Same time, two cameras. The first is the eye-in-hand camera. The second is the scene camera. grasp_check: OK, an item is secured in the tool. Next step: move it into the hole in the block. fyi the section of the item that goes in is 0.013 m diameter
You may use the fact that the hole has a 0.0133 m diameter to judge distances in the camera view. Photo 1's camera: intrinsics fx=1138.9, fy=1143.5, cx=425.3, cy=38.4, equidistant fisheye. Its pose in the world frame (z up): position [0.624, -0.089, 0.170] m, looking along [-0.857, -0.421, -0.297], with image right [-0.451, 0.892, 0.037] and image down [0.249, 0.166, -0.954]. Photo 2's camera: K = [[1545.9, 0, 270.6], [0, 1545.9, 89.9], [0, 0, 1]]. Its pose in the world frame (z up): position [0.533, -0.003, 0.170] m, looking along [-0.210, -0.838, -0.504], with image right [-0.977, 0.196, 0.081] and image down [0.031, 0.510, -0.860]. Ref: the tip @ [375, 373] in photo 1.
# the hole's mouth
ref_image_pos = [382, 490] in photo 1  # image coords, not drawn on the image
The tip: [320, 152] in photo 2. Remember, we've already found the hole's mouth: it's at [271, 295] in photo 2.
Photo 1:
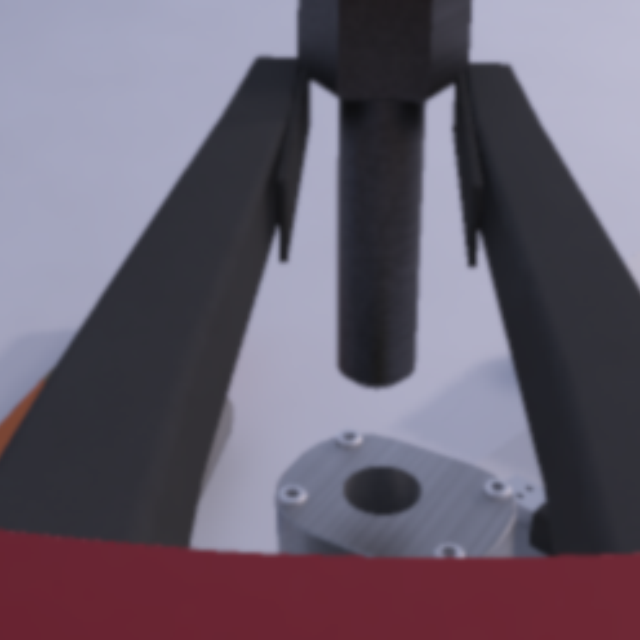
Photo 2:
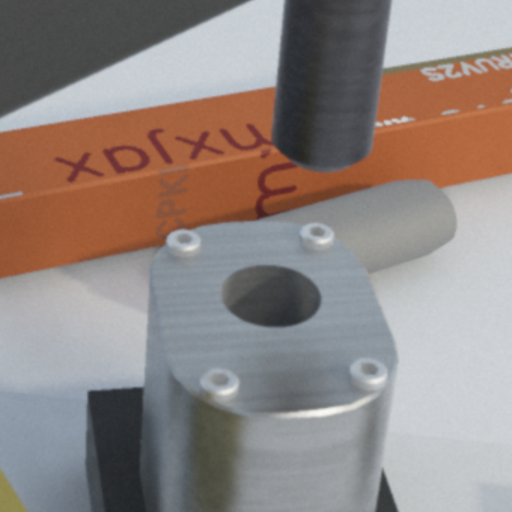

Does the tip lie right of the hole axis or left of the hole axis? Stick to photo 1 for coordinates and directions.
Left
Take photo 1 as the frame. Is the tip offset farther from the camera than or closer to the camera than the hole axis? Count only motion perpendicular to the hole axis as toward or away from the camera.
Farther
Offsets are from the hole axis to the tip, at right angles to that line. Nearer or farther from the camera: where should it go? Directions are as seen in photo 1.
nearer
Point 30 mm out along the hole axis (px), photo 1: [385, 341]
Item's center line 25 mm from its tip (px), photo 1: [378, 239]
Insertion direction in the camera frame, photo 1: [-0.04, 0.95, 0.30]
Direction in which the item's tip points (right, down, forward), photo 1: [-0.04, 0.95, 0.30]
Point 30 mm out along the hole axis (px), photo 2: [291, 98]
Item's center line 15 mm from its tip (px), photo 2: [332, 50]
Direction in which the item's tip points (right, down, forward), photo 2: [-0.08, 0.86, 0.50]
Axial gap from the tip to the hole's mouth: 1.9 cm
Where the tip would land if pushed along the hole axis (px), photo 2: [306, 270]
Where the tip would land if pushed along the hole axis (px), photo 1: [374, 462]
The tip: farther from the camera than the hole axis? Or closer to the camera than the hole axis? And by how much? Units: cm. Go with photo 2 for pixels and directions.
0.6 cm farther
